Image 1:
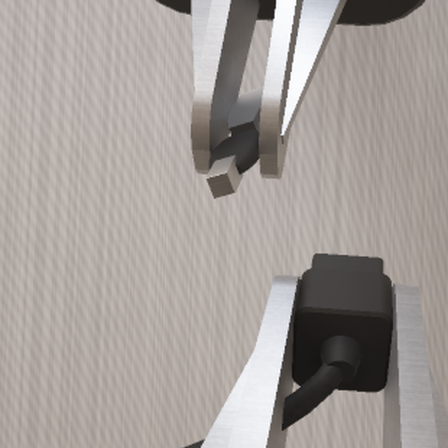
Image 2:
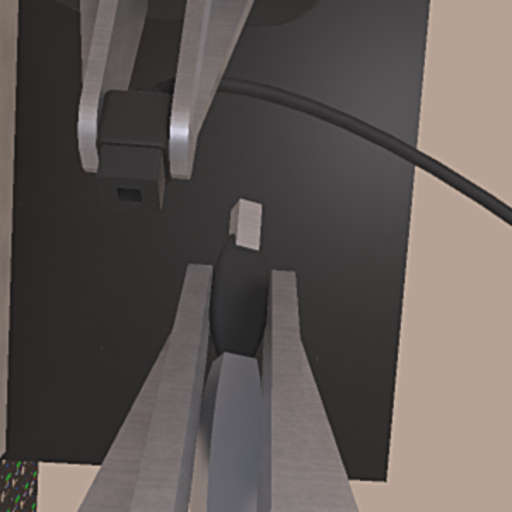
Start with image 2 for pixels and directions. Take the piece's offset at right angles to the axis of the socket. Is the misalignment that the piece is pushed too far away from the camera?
No

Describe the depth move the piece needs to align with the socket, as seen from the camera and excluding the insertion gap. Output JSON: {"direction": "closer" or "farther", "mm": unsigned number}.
{"direction": "farther", "mm": 18}

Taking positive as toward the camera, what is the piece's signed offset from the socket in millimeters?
+18 mm

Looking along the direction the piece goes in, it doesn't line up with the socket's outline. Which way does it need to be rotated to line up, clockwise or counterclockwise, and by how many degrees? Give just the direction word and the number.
counterclockwise 20

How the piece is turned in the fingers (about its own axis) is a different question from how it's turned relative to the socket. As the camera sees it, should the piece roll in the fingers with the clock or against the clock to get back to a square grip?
against the clock

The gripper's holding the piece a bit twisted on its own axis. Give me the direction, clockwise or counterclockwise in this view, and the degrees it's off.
Clockwise, 20°

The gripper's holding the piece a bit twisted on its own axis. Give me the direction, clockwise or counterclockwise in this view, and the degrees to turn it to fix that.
Counterclockwise, 20°

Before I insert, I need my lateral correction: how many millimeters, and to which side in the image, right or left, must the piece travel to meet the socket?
26 mm, left
